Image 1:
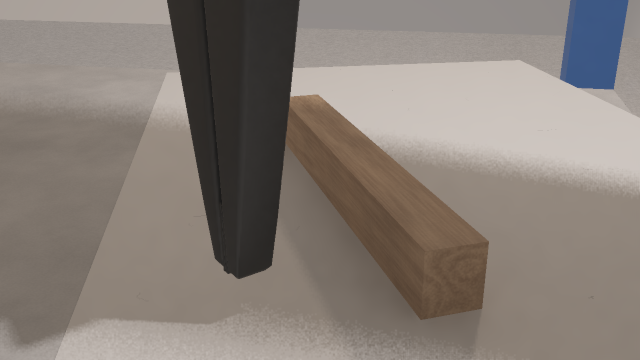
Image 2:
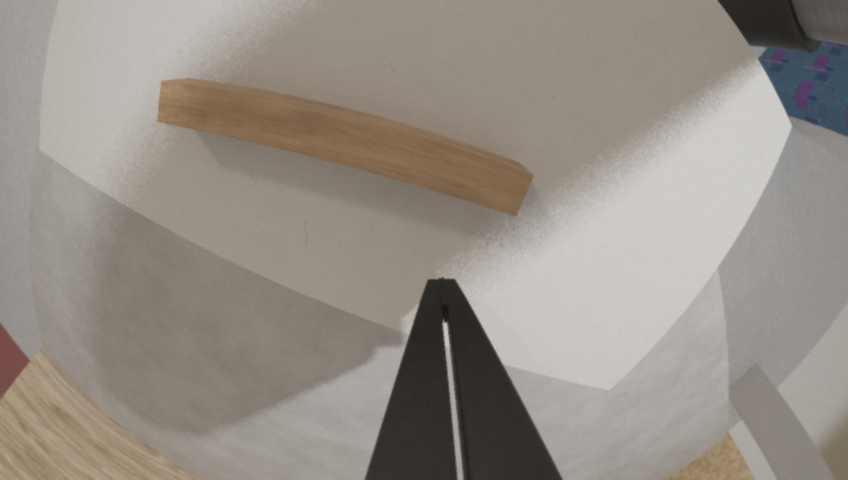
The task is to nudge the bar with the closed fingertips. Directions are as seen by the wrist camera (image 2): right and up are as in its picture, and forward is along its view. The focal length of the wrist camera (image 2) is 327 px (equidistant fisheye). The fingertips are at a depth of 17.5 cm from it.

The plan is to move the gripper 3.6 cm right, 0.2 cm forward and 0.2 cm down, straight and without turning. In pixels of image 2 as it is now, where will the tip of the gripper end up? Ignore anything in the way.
(504, 289)

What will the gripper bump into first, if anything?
Nothing

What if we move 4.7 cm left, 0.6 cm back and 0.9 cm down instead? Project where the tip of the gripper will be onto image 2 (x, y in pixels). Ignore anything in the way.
(351, 304)

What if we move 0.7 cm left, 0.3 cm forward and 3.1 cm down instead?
(428, 339)

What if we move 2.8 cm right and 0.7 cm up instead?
(492, 273)
